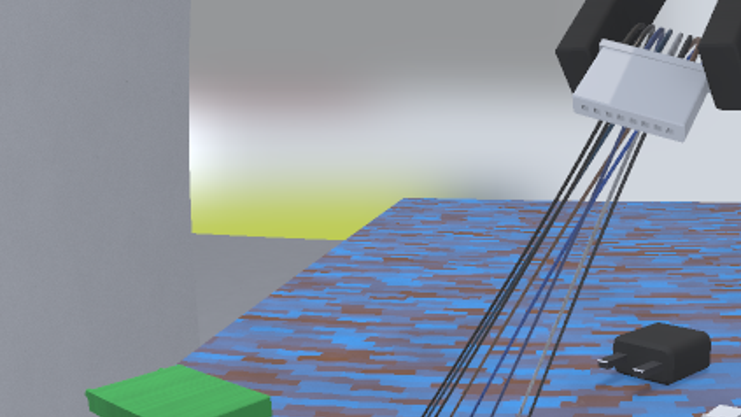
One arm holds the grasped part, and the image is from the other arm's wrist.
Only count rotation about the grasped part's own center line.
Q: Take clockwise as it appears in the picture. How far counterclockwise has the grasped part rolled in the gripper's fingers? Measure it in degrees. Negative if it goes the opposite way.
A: -17
